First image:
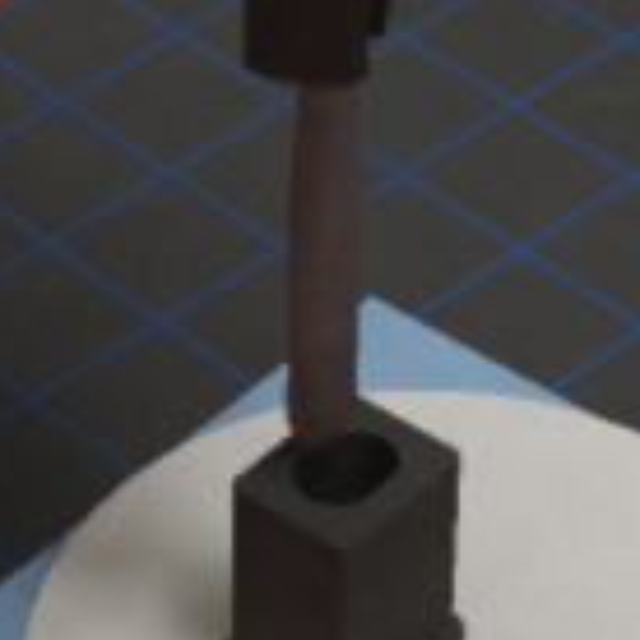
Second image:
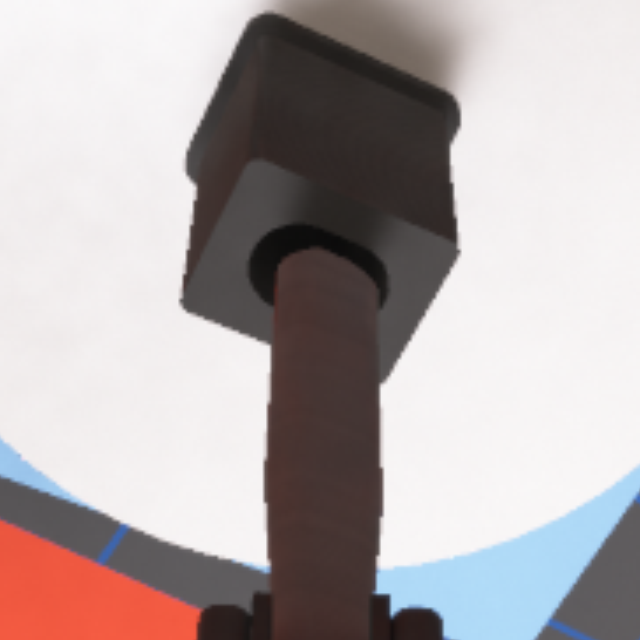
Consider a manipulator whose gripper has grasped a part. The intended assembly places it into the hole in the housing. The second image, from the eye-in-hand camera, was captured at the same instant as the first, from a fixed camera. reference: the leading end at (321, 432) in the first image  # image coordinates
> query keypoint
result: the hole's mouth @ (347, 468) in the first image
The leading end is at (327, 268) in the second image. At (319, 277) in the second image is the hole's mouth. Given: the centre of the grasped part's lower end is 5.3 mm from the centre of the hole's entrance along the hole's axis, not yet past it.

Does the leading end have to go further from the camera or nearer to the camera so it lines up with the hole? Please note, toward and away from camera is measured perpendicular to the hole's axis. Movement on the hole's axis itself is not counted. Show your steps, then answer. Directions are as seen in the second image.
The second image: leading end at (327, 268), hole at (319, 277)
The first image: leading end at (321, 432), hole at (347, 468)
Let g be the gap along the axis, d the offset away from the second image's camera, and s the offset to the right in the second image
s ≈ 0.9 mm
In the second image it looks -1.1 mm out along the axis: 0.5 g + 0.87 d = -1.1
In the first image it looks 5.2 mm out along the axis: 0.73 g - 0.17 d + 0.66 s = 5.2
Solving: g = 5.3 mm, d = -4.3 mm
So: further
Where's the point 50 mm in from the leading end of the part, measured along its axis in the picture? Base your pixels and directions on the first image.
(325, 162)
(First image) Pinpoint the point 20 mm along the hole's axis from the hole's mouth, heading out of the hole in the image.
(349, 366)
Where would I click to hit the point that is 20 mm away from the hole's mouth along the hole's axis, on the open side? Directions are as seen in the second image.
(316, 368)
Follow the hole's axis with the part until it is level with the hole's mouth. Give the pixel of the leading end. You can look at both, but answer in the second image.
(327, 246)
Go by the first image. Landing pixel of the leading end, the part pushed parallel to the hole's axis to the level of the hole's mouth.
(320, 458)
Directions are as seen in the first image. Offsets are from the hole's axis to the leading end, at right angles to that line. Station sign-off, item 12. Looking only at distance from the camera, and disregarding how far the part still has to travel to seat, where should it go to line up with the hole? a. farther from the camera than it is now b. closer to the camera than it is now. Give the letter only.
b
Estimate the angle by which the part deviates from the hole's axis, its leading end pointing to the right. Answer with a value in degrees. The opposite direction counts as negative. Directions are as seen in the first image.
0
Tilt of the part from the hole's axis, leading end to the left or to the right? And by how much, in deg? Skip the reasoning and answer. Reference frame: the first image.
0°
